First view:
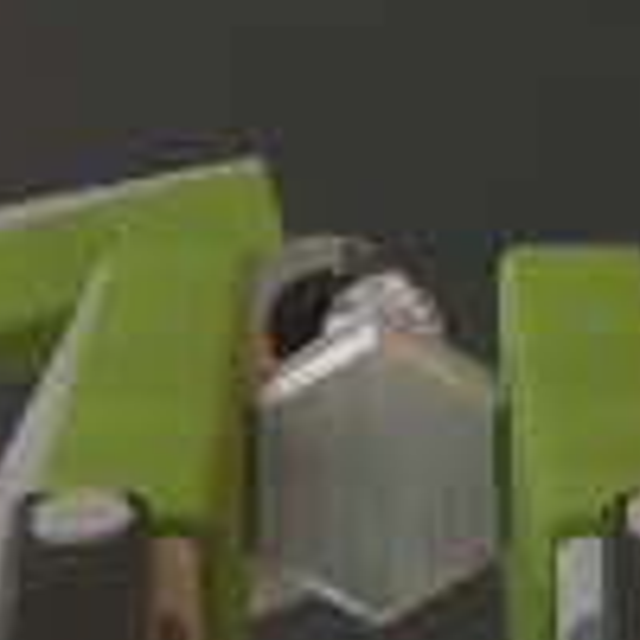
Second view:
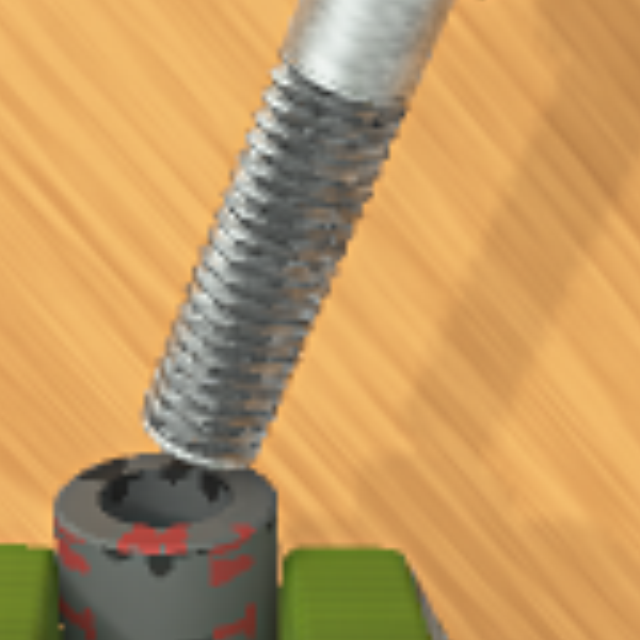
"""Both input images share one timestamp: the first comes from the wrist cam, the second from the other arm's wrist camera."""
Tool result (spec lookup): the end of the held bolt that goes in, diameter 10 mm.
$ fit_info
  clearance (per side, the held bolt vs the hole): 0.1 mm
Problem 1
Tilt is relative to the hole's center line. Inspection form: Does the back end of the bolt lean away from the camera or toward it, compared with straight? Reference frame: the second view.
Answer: The back end leans 8° toward the camera.
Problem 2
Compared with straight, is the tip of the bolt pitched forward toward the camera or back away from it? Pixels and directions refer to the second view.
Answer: The tip is pitched back away from the camera.
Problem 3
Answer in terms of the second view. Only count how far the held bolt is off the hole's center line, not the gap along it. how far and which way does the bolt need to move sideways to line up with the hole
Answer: 2.6 mm left
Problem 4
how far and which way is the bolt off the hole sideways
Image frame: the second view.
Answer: 2.6 mm right
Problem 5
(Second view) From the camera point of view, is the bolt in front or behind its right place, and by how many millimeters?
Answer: Behind, 4.3 mm
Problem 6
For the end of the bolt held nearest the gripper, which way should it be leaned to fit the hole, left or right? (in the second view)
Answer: left
